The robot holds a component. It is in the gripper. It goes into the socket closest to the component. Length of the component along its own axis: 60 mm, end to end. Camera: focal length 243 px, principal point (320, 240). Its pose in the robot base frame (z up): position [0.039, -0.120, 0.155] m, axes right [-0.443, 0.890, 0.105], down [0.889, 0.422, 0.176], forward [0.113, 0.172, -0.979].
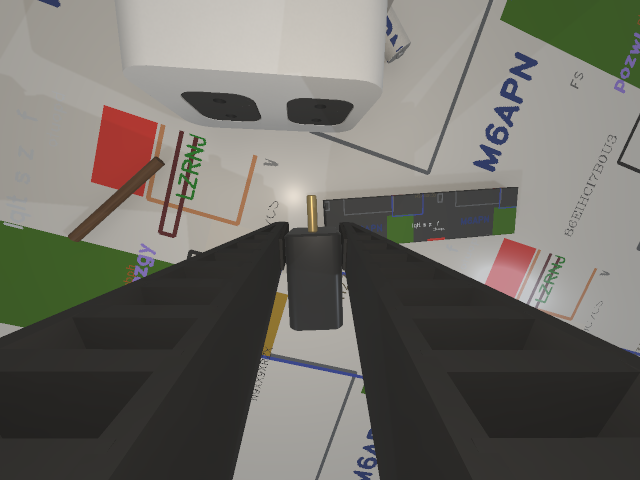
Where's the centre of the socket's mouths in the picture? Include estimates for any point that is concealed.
(318, 114)

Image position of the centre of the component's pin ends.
(311, 195)

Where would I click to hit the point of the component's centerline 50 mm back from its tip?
(315, 295)

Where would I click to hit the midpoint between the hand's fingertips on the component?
(314, 235)

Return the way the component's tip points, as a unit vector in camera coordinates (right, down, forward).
[-0.04, -0.99, -0.14]

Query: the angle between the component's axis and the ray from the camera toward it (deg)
88°

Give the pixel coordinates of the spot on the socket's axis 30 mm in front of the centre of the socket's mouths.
(317, 180)

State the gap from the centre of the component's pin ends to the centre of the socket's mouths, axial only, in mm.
37.6 mm

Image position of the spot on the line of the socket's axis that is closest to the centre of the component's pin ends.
(317, 196)

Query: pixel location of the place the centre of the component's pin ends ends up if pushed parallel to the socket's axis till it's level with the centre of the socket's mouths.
(312, 111)

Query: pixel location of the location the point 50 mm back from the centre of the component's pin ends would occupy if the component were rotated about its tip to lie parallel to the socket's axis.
(310, 294)

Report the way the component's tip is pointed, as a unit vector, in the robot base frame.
[-0.88, -0.47, -0.04]

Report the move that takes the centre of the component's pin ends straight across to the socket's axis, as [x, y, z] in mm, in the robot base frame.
[-1.2, 2.5, -3.0]

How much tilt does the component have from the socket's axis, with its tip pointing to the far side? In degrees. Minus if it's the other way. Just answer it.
+2

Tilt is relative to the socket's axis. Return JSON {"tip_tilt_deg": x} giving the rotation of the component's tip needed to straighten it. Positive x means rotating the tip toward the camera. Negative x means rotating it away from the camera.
{"tip_tilt_deg": 2}

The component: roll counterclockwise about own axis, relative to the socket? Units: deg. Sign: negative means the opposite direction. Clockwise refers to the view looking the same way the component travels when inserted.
+6

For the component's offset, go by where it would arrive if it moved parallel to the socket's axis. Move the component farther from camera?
Yes

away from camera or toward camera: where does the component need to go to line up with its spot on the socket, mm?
away from camera, 3.2 mm

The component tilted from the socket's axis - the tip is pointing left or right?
left

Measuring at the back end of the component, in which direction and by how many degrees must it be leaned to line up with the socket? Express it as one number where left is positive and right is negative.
+3°
